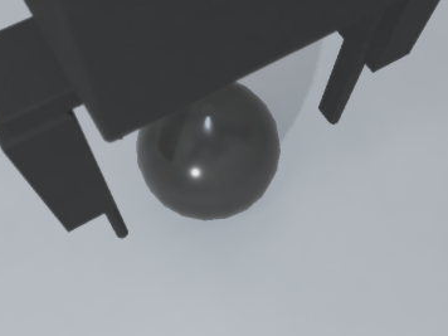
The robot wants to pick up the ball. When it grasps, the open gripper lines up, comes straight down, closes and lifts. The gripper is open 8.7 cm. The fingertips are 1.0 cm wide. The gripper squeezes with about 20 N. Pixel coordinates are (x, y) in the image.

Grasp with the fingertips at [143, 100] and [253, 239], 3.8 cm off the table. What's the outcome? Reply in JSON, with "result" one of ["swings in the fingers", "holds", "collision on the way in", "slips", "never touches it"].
{"result": "holds"}
